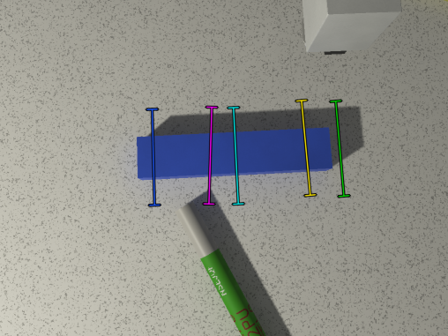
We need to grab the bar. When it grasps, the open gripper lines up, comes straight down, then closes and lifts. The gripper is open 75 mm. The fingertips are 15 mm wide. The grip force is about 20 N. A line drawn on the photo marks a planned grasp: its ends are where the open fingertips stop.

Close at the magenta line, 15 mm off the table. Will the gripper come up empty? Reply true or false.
false
